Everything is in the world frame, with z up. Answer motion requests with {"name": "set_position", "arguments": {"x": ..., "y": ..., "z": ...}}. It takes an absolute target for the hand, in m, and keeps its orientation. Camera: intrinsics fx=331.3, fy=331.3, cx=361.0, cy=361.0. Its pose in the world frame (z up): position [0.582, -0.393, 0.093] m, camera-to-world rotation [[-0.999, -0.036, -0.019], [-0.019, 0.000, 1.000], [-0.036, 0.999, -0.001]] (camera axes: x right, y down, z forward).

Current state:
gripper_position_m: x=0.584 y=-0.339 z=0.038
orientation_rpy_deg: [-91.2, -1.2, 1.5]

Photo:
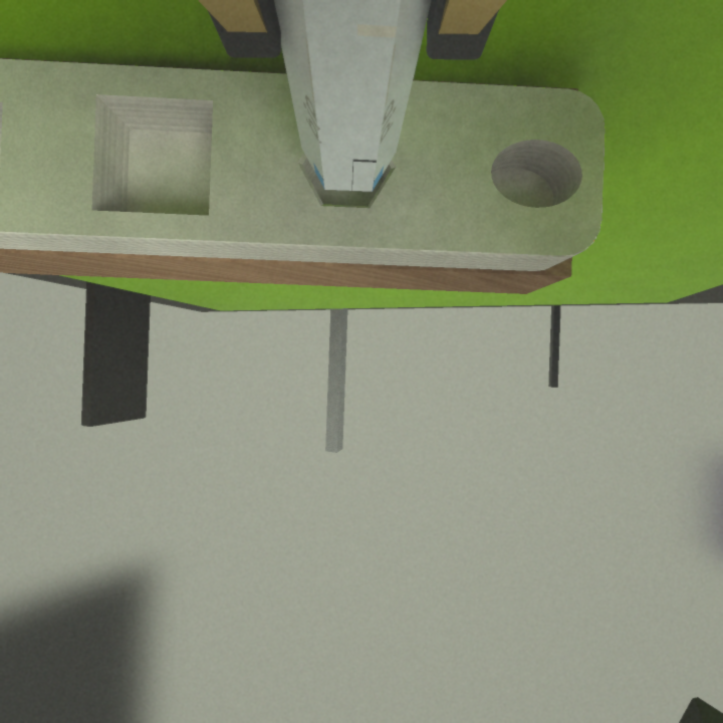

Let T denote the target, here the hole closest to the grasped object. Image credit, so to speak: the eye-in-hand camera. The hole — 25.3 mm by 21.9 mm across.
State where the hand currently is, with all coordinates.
x=0.584 y=-0.339 z=0.038
